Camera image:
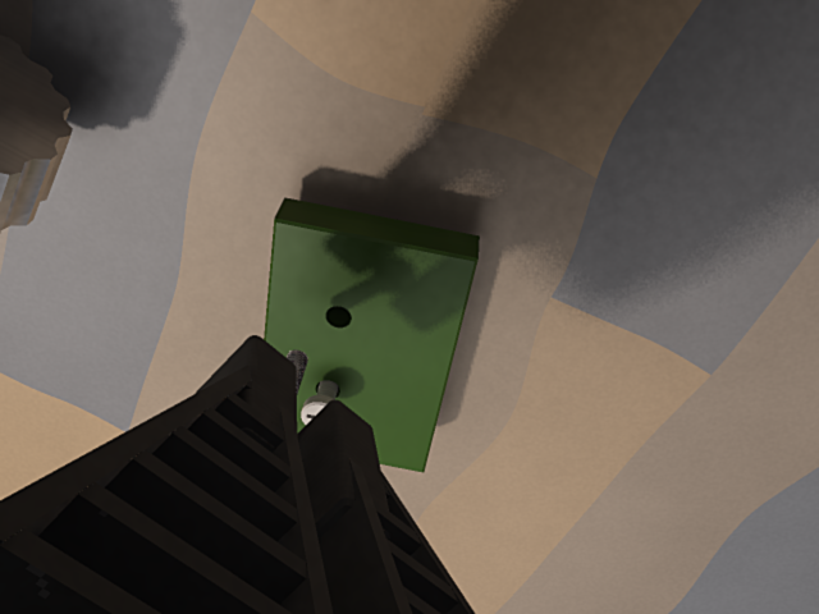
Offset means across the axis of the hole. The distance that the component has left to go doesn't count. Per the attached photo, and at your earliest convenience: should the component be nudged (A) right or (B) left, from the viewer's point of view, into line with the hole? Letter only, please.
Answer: A

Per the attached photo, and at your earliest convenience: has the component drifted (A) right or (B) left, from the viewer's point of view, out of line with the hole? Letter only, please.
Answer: B

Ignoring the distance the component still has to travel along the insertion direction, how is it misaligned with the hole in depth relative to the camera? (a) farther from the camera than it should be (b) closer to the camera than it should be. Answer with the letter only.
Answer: a
